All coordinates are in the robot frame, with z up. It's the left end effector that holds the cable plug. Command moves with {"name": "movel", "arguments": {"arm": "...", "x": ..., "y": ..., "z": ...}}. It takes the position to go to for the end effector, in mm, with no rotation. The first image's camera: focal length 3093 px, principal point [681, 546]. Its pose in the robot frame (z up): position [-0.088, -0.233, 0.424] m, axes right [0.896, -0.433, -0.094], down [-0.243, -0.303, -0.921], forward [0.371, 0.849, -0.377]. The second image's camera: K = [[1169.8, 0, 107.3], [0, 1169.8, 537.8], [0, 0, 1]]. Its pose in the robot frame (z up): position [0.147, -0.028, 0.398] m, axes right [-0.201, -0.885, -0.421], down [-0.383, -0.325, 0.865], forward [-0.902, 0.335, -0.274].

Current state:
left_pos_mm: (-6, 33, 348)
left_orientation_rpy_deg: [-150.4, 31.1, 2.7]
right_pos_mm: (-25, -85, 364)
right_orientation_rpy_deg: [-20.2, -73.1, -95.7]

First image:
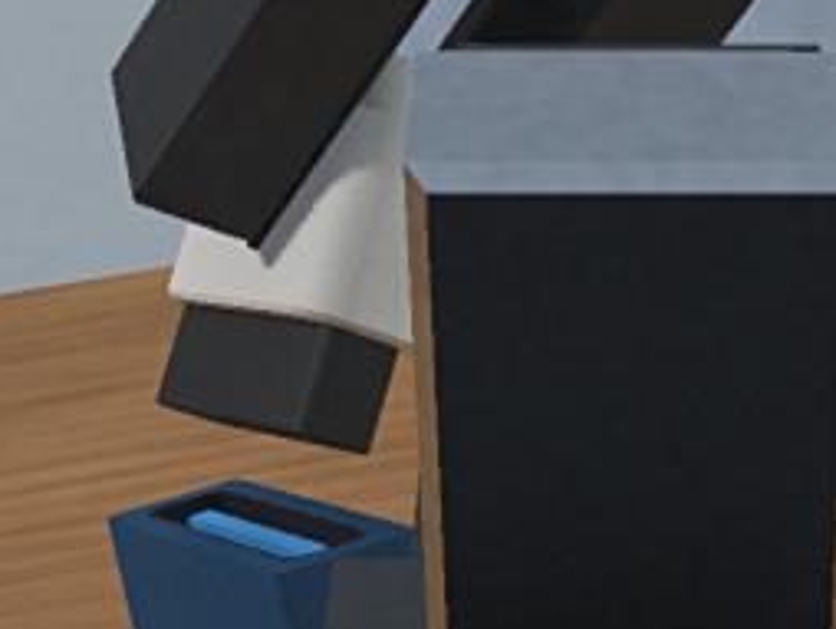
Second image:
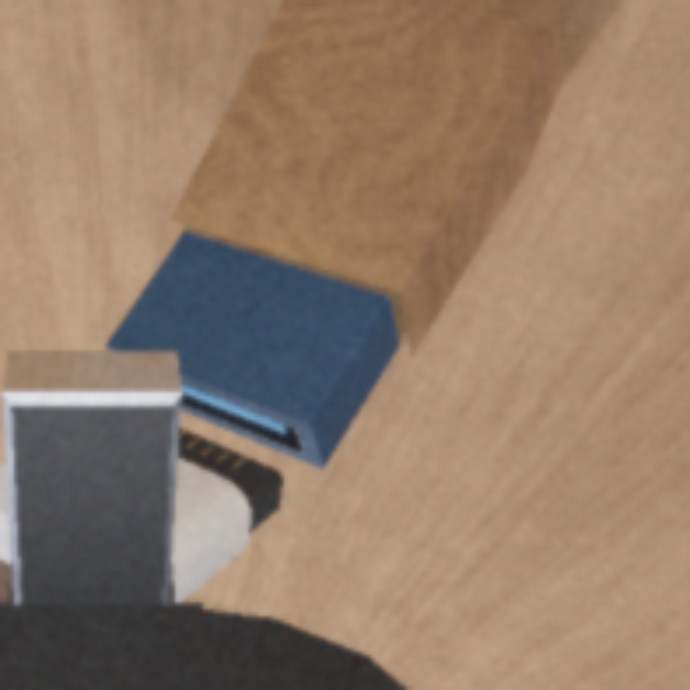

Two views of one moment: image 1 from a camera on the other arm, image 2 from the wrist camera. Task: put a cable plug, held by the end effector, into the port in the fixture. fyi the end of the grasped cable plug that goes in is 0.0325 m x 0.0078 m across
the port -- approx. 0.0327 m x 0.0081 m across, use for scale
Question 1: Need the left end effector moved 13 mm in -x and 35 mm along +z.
{"name": "movel", "arguments": {"arm": "left", "x": -19, "y": 33, "z": 383}}
